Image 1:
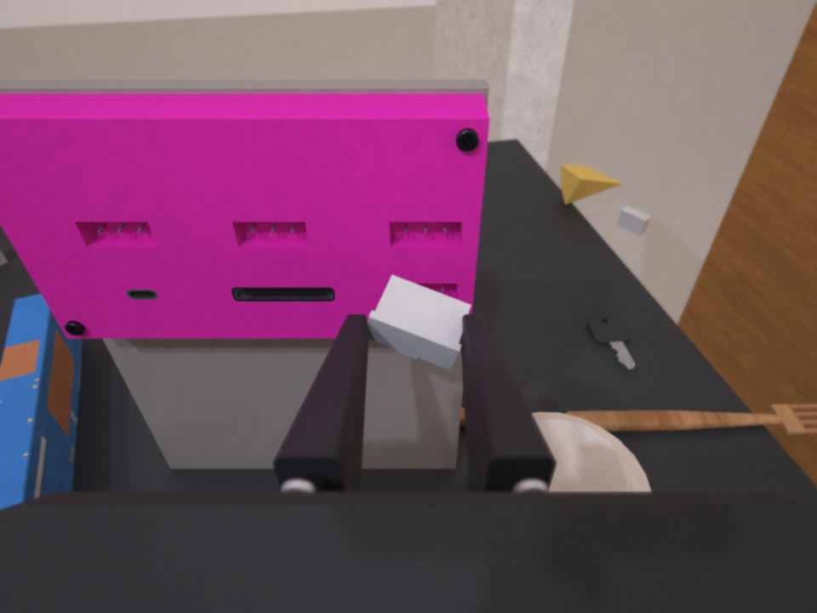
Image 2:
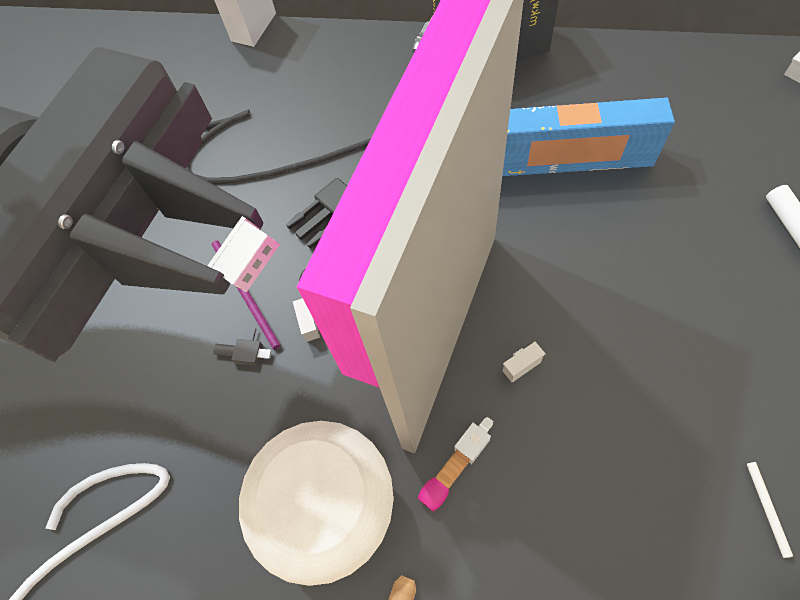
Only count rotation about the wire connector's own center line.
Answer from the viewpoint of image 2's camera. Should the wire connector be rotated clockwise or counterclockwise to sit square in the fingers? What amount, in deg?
Clockwise, 12 degrees
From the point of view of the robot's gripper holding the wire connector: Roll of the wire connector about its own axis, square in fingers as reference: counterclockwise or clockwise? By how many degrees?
Clockwise, 12 degrees
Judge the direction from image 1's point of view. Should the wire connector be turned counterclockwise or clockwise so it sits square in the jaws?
Counterclockwise
